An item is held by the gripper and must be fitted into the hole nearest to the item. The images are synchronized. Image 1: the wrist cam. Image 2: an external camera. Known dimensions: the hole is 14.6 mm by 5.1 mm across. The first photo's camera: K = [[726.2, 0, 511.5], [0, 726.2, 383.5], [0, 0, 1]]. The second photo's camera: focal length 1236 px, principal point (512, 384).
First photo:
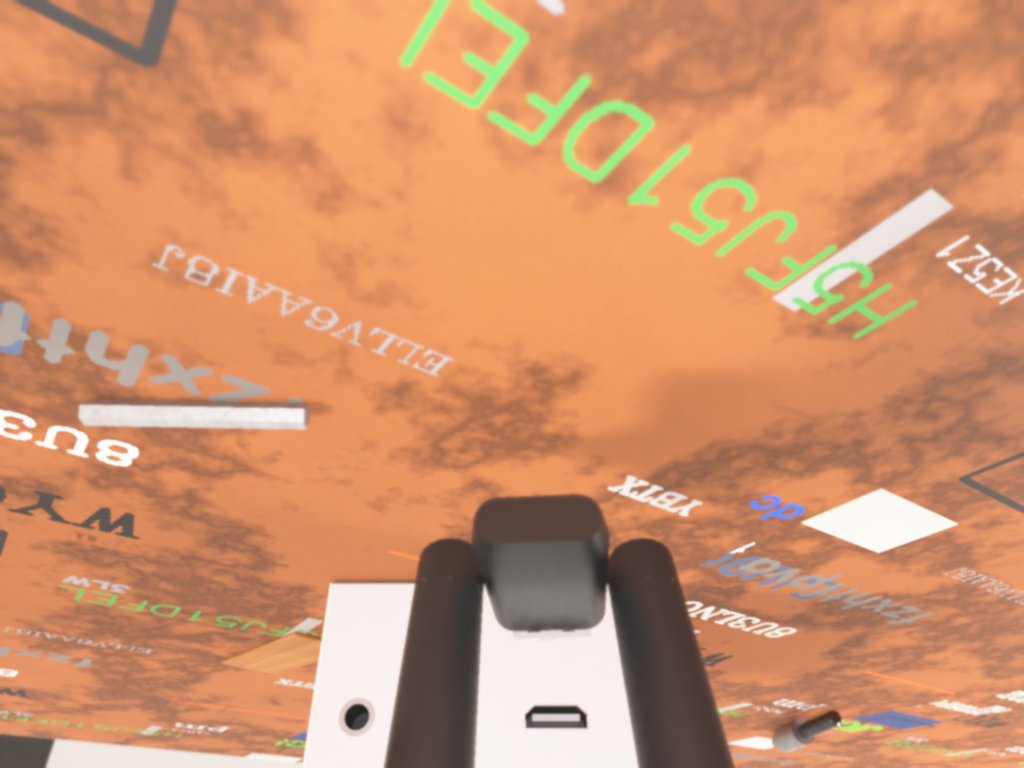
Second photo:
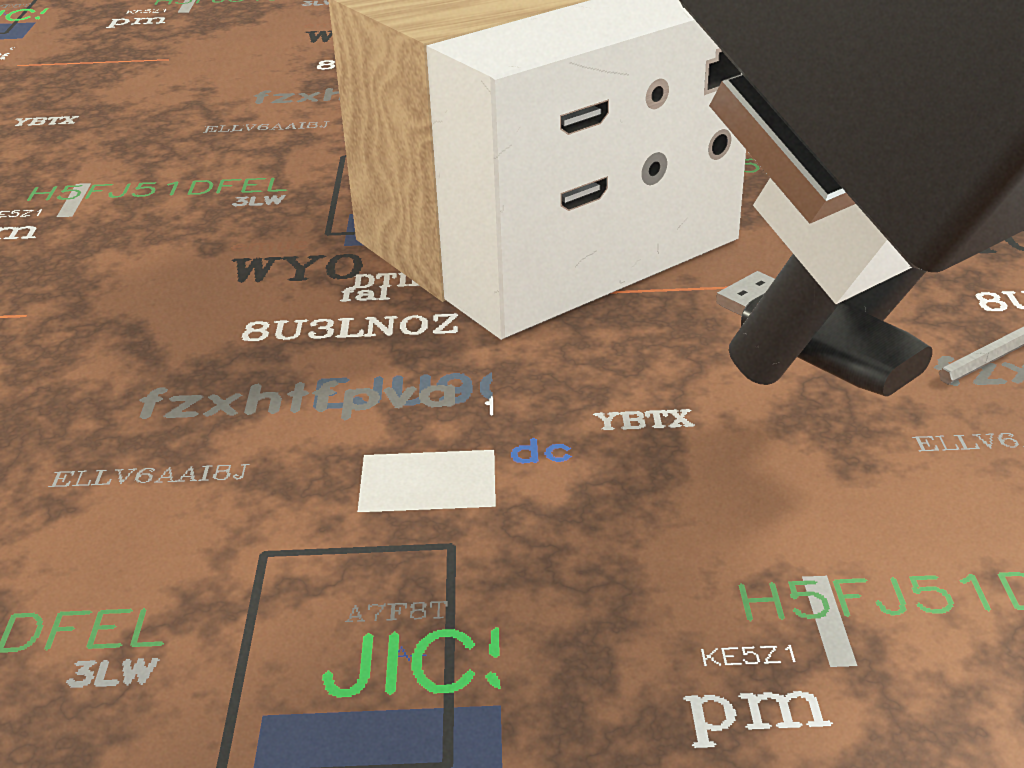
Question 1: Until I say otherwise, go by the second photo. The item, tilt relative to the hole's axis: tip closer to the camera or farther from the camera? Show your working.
Tip at (735, 289)
30 mm back along its center line: (845, 341)
If it were straight, that would be at (837, 345)
The difference has a component of 4.9 px farther from the camera
At about 2.44 px/mm, that's 4.9 / 2.44 = 2.0 mm
Its rear end leans asin(2.0 / 30) = 4° that way, so its tip points closer to the camera
Final answer: closer
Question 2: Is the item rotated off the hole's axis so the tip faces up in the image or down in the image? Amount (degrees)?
down, 3°
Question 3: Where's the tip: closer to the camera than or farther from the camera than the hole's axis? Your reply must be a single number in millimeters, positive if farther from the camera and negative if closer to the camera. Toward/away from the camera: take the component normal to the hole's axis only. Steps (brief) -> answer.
Tip at (735, 289), hole at (584, 194)
Gap along the axis ≈ 50.9 mm
Pushed straight in, it lands at (593, 211)
Its miss has a component of 15.9 px farther from the camera
Scale that way ≈ 2.71 px/mm
Offset = 15.9 / 2.71 = 5.9 mm
Final answer: 5.9
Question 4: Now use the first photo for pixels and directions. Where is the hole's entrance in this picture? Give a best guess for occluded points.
(556, 716)
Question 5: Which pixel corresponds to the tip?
(551, 625)
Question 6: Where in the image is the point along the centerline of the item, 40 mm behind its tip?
(539, 536)
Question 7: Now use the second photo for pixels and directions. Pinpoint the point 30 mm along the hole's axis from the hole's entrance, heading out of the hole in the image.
(664, 238)
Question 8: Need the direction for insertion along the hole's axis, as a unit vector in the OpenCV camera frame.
[-0.59, -0.45, 0.67]
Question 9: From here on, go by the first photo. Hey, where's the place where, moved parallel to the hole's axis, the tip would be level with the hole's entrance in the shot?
(542, 692)
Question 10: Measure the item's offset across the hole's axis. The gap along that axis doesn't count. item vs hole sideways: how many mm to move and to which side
3.1 mm, right
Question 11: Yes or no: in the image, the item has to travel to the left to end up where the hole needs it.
No
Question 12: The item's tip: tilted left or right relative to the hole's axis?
right
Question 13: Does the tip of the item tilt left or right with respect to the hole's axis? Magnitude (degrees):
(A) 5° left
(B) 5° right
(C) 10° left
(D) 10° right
B
